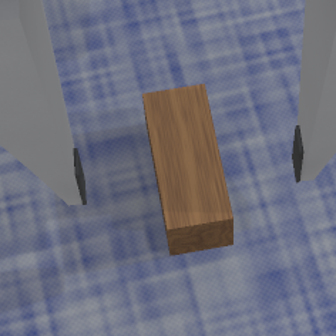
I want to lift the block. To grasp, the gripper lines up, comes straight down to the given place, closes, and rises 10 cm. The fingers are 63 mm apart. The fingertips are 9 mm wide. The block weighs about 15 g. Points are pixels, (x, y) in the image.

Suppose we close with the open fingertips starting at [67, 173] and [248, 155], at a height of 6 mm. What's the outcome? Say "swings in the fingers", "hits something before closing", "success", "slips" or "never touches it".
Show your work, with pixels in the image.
Way in: clear.
The fingers overlap it by 15 mm from their tips.
Width at the pads: 22 mm
Once gripped, the pads press on it about 5° from head-on.
Weight: about 15 g
Center of mass: [187, 169], 5 mm horizontally from the middle of where it's gripped
The pads can hold that.
Answer: success
